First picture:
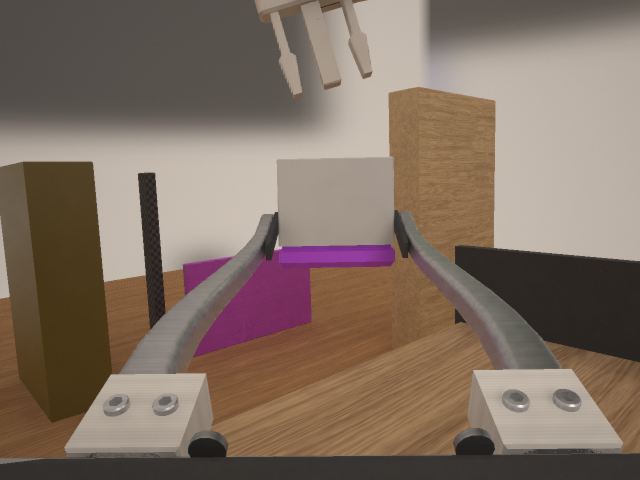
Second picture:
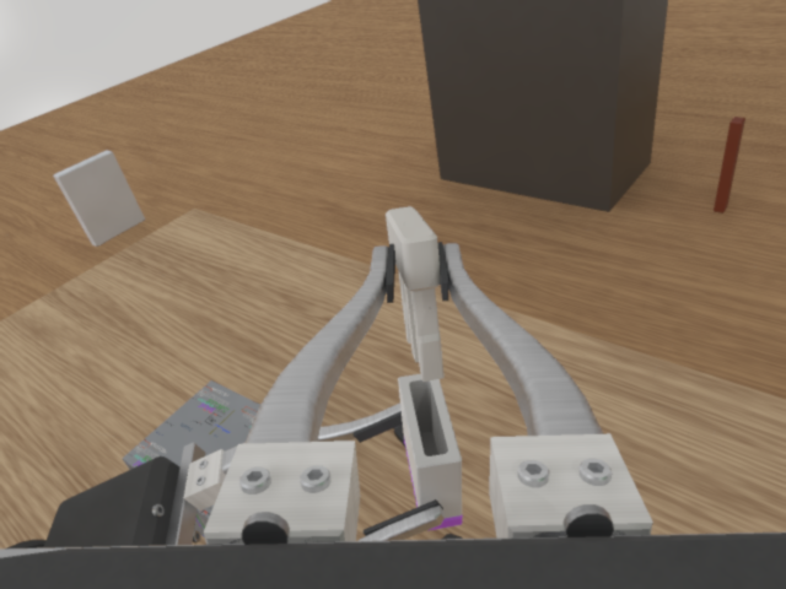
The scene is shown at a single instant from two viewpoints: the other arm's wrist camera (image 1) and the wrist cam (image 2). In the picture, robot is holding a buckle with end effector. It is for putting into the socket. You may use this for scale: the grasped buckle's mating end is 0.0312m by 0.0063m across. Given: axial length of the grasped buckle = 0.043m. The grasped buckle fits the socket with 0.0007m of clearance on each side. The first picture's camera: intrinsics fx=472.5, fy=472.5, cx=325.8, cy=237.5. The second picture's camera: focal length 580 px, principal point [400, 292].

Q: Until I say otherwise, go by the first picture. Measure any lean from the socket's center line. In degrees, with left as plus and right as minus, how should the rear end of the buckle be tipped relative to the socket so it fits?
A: -15°
